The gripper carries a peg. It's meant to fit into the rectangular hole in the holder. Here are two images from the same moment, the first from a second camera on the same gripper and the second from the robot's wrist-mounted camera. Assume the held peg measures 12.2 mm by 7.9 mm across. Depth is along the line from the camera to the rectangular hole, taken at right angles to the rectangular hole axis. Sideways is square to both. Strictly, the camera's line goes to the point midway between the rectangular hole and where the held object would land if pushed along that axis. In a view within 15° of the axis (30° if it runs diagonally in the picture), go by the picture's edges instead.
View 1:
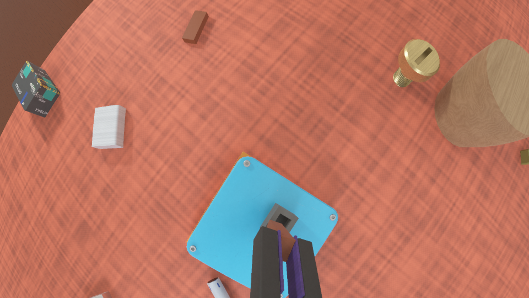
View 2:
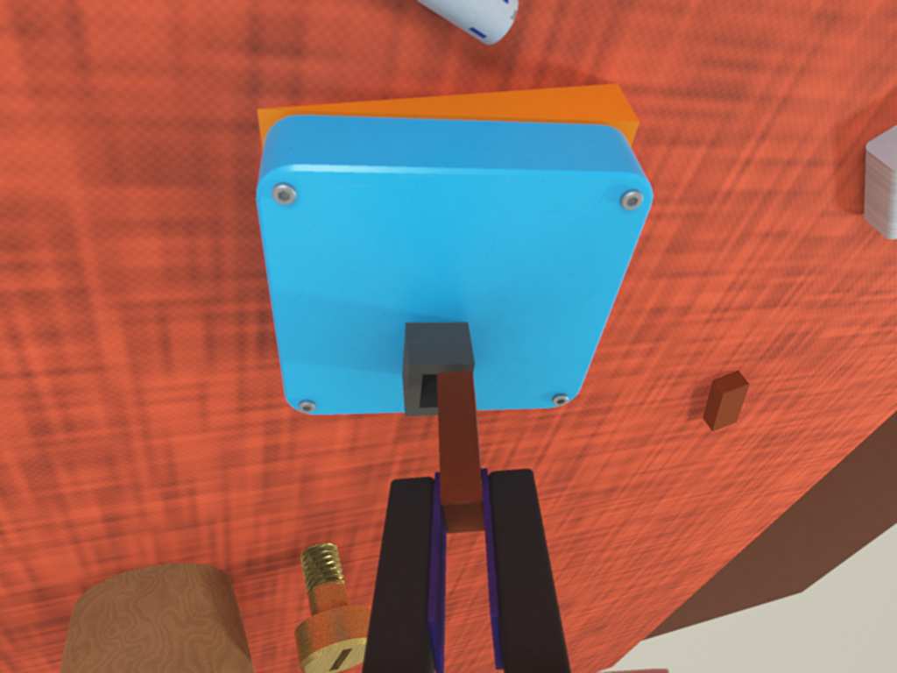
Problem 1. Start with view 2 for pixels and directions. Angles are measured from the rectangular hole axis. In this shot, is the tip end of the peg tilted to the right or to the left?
It's tilted to the right.

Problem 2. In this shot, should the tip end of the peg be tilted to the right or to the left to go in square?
It should be tilted to the left.

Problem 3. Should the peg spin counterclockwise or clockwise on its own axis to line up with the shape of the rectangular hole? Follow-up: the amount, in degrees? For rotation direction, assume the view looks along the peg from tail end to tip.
Clockwise, 11°

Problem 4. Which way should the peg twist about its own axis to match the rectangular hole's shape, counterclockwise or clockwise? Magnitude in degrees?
Clockwise, 11°

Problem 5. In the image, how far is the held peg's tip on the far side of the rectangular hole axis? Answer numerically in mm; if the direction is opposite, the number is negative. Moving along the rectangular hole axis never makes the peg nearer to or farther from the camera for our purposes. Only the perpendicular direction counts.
-4.4

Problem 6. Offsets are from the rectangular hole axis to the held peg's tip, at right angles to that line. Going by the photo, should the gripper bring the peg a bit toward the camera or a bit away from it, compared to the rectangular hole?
A bit away from the camera, 4.4 mm.
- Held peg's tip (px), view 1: (271, 230)
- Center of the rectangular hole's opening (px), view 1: (280, 225)
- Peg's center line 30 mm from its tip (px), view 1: (283, 248)
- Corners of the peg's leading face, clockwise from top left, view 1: (269, 219), (281, 223), (273, 241), (261, 237)
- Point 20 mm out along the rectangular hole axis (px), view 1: (286, 234)
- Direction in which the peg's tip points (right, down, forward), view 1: [-0.16, 0.00, 0.99]
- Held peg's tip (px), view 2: (457, 387)
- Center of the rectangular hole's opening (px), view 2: (438, 391)
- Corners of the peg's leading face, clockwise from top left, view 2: (436, 372), (472, 368), (476, 402), (442, 405)
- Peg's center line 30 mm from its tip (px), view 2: (463, 509)
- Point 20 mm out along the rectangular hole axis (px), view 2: (447, 465)
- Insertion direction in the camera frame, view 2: [-0.10, -0.74, 0.67]
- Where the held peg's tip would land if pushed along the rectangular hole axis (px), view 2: (455, 377)
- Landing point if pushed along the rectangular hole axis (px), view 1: (271, 229)
